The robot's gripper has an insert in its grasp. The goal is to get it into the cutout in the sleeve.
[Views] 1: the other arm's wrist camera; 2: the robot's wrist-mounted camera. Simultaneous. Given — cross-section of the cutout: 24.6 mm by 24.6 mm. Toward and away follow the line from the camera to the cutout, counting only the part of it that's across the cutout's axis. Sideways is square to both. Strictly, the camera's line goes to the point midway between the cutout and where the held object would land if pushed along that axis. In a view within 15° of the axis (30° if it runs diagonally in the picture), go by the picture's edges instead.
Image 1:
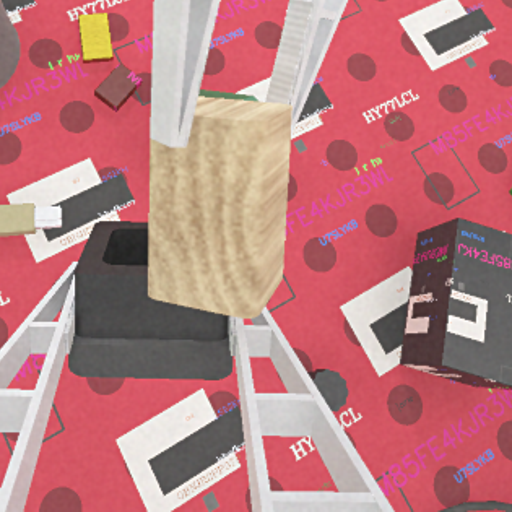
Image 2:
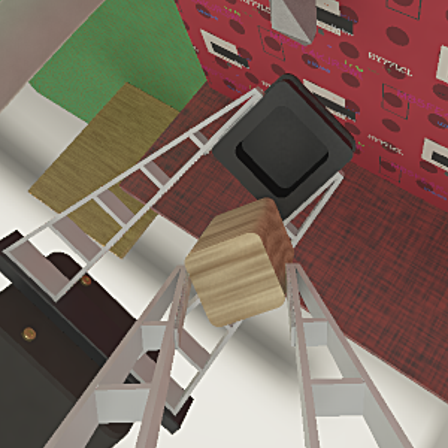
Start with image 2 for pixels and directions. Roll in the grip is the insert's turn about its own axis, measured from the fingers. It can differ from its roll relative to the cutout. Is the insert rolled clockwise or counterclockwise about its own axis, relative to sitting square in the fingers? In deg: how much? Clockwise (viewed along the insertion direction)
Counterclockwise, 22°
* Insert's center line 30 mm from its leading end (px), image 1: (222, 144)
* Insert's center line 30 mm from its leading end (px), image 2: (238, 270)
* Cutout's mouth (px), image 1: (156, 246)
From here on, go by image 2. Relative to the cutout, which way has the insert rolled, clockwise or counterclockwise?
Clockwise
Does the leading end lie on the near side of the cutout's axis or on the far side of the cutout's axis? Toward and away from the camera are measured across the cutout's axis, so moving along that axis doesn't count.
Far side
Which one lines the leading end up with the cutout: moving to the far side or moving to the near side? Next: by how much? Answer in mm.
Near side, 30.6 mm
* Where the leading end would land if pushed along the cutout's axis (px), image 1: (217, 296)
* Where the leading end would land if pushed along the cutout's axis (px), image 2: (254, 234)
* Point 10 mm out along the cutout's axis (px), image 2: (278, 158)
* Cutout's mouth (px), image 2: (281, 152)
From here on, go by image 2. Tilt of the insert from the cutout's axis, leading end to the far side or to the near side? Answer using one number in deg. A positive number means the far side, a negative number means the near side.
0
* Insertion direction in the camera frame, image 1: [-0.03, 0.98, 0.18]
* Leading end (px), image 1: (217, 284)
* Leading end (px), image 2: (253, 237)
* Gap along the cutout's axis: 2.7 mm
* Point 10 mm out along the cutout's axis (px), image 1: (156, 207)
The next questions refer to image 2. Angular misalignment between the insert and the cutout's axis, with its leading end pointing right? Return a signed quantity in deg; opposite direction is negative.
0
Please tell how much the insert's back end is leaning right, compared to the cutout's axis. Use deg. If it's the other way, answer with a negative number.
0
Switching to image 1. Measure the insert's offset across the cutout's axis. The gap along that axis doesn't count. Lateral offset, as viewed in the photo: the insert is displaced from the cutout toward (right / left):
Right
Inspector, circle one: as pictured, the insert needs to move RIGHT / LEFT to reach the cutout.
Left
